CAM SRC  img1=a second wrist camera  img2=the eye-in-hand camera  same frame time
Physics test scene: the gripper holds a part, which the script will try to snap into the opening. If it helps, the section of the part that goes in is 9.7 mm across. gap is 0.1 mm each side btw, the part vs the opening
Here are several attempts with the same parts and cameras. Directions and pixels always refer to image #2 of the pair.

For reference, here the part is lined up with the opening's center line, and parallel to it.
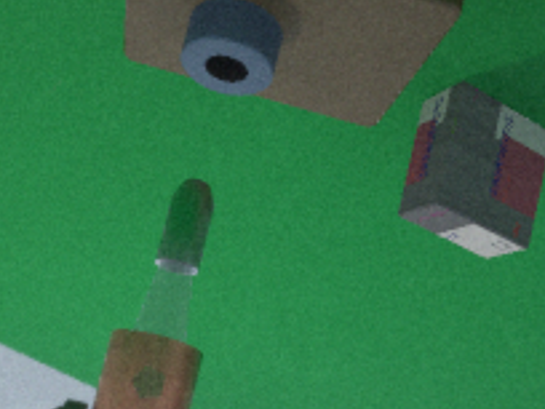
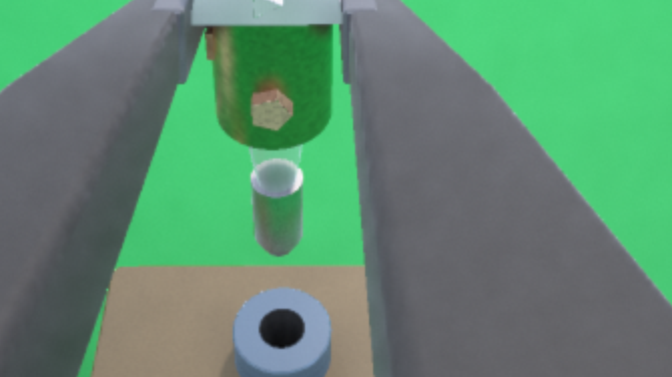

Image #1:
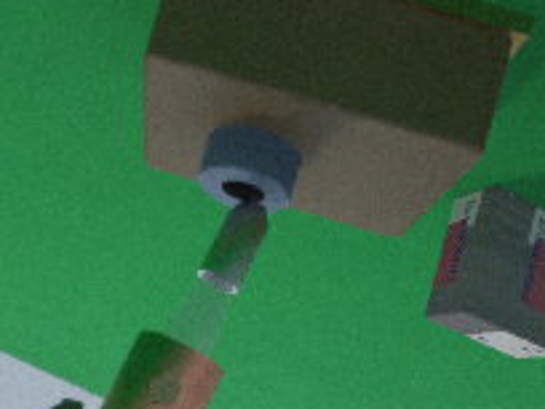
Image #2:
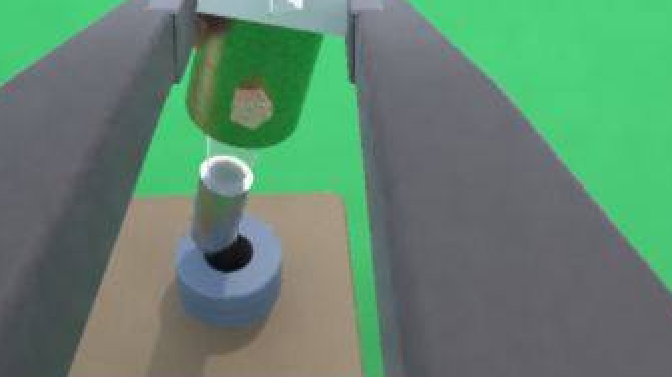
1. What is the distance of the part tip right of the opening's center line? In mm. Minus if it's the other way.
-3.6

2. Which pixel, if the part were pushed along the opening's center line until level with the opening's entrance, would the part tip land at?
[210, 248]

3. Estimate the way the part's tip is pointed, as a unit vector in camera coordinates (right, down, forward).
[-0.22, 0.80, 0.56]

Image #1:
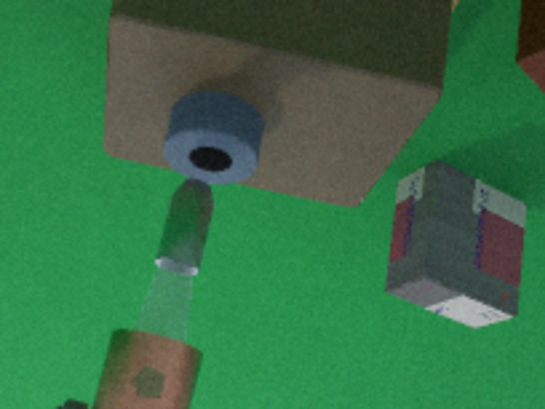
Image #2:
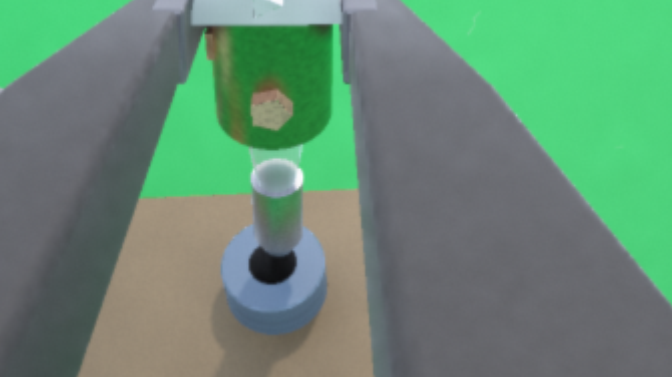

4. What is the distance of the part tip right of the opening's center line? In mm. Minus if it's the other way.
1.8

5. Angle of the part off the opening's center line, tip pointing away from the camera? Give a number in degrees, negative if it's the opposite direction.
-6

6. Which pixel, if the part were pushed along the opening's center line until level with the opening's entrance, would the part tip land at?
[281, 262]

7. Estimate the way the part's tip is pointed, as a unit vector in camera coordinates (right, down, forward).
[0.00, 0.81, 0.58]

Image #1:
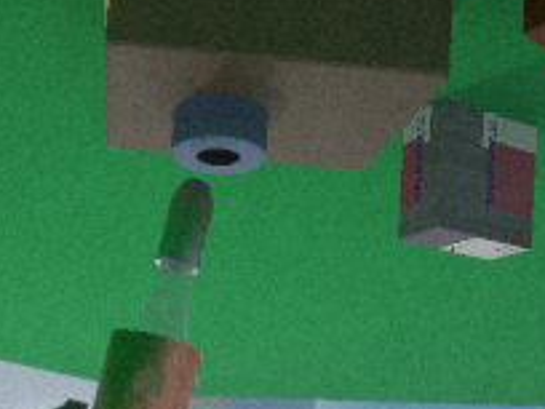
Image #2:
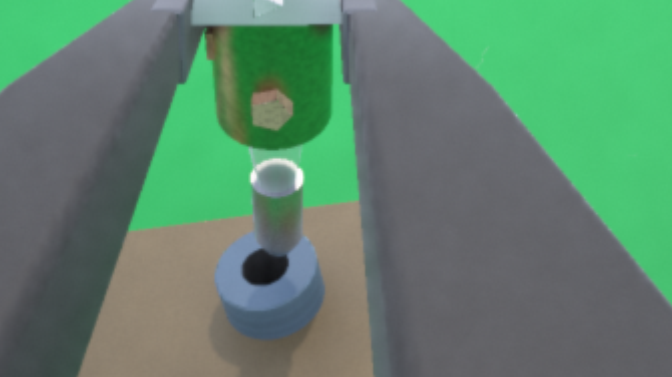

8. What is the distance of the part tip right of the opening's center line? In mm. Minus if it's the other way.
3.9

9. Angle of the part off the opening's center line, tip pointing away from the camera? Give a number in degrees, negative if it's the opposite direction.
5

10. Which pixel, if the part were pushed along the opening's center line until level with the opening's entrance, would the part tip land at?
[286, 267]

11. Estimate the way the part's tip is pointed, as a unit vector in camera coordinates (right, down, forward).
[0.00, 0.81, 0.58]
